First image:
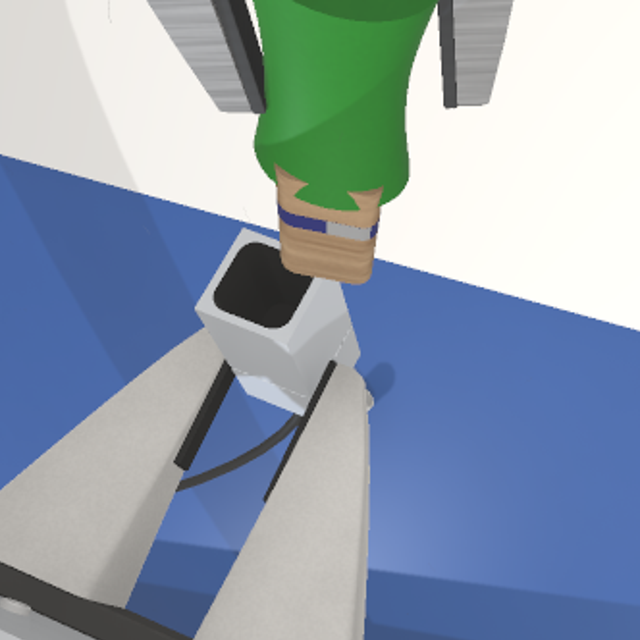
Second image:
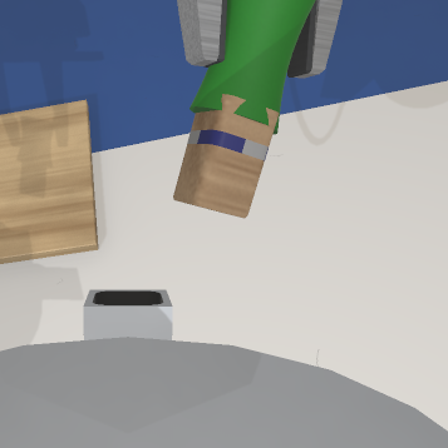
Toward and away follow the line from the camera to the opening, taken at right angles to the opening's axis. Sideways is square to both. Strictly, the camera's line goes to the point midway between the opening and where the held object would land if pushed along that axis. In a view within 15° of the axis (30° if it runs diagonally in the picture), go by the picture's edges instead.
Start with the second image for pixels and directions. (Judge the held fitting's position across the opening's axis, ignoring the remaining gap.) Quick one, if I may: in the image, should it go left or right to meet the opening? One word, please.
left

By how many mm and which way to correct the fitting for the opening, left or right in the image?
17.4 mm left

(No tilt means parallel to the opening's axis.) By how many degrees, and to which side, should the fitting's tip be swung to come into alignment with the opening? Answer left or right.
14 degrees, right

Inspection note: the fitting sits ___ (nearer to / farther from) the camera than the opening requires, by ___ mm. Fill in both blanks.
Farther from, 1.7 mm

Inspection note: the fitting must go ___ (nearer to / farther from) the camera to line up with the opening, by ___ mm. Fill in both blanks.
Nearer to, 1.7 mm
